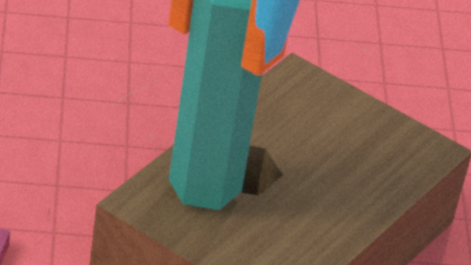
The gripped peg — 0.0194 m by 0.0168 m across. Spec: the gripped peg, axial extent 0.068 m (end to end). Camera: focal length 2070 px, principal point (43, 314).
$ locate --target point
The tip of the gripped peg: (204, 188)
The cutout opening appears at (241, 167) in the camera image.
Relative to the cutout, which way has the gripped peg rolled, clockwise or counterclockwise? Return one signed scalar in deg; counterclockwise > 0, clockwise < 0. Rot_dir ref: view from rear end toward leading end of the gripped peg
0
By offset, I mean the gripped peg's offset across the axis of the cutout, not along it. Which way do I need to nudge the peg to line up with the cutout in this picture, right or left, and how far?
Right, 8.6 mm
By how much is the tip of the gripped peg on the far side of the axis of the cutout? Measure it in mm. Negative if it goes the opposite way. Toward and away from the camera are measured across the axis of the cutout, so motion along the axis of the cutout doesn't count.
-12.2
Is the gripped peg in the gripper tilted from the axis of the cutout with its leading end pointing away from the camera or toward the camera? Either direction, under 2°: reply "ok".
ok
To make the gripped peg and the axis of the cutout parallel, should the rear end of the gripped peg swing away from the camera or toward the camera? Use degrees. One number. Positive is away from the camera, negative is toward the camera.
1
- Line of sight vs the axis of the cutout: 49°
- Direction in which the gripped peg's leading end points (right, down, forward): [-0.06, 0.69, 0.73]
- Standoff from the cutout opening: 1.4 mm
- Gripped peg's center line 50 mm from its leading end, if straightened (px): (229, 38)
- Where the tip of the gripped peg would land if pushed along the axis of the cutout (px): (203, 192)
